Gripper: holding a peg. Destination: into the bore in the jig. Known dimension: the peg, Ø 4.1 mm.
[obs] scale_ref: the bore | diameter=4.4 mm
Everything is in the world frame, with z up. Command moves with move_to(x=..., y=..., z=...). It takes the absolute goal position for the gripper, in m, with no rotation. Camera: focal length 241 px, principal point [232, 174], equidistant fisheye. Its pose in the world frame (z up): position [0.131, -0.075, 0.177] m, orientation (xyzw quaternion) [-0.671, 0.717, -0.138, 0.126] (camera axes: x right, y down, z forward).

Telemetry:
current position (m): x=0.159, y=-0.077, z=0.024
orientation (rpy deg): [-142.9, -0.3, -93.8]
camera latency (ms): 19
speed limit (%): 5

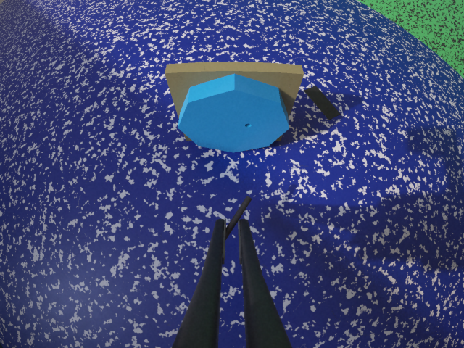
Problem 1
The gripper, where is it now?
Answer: x=0.159, y=-0.077, z=0.024

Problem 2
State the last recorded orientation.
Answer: [-142.9, -0.3, -93.8]
